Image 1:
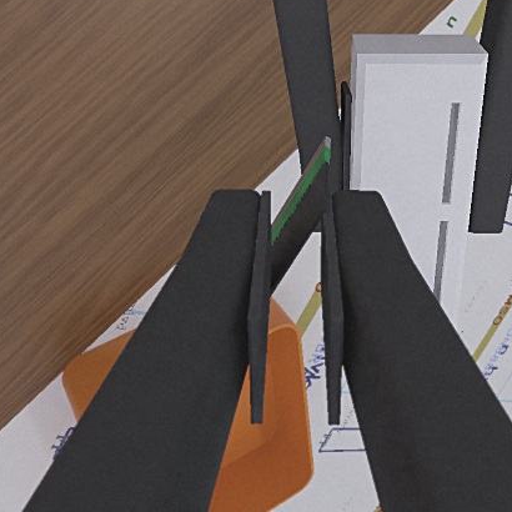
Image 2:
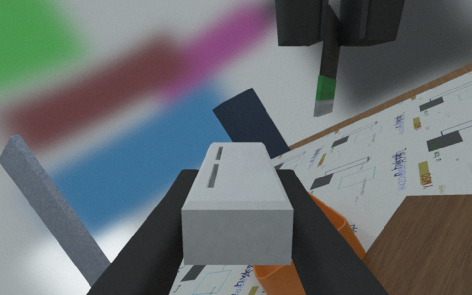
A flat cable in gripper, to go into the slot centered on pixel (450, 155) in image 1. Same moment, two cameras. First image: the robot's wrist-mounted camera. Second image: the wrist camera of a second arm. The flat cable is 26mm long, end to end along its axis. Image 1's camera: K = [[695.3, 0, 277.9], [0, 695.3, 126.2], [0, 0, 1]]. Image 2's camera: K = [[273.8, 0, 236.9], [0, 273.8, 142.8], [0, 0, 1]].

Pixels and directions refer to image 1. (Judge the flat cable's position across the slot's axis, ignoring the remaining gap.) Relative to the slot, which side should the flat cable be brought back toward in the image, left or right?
Right
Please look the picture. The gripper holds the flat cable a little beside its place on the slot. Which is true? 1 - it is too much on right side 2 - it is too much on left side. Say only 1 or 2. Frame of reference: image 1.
2
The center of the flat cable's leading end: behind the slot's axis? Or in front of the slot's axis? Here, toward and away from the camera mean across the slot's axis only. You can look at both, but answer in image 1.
in front
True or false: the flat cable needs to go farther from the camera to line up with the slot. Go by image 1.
True
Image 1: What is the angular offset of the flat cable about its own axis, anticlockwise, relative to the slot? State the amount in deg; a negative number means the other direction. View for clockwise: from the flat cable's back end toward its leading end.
-28
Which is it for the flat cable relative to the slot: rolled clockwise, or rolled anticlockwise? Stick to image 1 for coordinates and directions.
clockwise
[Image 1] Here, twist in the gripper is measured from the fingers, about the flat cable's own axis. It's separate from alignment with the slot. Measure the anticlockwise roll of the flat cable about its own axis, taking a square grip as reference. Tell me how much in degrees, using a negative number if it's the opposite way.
-28
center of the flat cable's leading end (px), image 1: [298, 185]
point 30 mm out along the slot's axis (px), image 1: [486, 230]
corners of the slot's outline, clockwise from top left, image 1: [451, 103], [459, 103], [449, 203], [442, 203]
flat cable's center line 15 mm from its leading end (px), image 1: [293, 228]
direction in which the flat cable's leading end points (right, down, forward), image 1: [0.09, -0.39, 0.92]
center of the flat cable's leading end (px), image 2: [324, 114]
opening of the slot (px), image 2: [214, 173]
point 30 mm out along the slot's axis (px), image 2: [212, 73]
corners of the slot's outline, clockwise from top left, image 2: [214, 163], [219, 163], [213, 187], [207, 187]
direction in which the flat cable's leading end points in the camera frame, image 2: [-0.06, 0.98, 0.21]
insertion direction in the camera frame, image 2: [0.00, 0.98, 0.21]
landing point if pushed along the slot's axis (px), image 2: [319, 176]
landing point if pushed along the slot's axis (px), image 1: [298, 143]
